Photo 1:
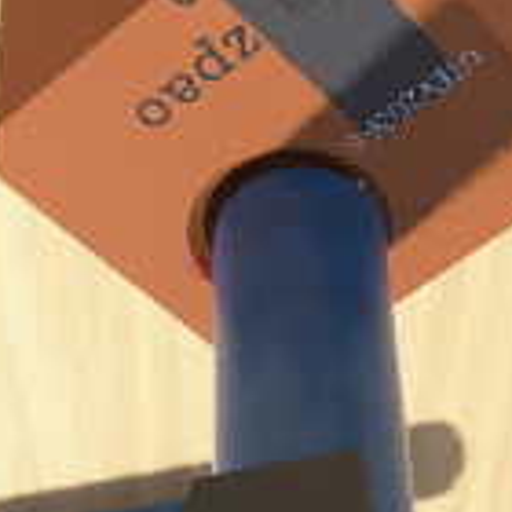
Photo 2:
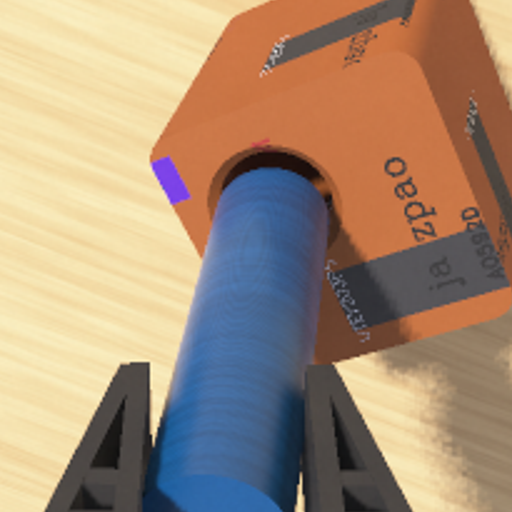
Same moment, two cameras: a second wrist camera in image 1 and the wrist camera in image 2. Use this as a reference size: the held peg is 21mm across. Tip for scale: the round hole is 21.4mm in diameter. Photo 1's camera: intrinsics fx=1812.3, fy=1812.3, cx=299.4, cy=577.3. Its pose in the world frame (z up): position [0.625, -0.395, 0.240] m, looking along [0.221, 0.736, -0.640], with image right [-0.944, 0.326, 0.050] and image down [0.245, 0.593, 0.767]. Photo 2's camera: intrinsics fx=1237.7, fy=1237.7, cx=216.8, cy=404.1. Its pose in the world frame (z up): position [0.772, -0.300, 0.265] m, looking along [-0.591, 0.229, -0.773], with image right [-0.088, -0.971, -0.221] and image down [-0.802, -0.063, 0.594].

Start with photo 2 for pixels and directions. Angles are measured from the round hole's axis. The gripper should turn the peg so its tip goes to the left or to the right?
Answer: So the tip goes to the right.
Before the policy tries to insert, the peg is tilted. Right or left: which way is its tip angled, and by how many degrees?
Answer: Left, 5 degrees
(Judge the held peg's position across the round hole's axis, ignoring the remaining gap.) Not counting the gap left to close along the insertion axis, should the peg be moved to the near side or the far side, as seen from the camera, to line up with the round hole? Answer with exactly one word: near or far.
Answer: near
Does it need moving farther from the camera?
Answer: No.
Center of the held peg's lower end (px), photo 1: (300, 241)
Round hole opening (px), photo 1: (290, 232)
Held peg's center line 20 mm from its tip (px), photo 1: (305, 341)
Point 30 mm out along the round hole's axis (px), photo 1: (302, 403)
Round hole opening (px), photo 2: (274, 209)
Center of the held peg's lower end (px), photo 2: (272, 219)
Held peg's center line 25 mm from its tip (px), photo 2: (258, 292)
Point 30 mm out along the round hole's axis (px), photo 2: (241, 294)
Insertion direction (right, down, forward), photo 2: [0.22, -0.59, 0.77]
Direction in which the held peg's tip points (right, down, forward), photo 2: [0.13, -0.61, 0.78]
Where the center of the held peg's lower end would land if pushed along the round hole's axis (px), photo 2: (274, 214)
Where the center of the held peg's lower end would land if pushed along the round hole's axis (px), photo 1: (299, 230)
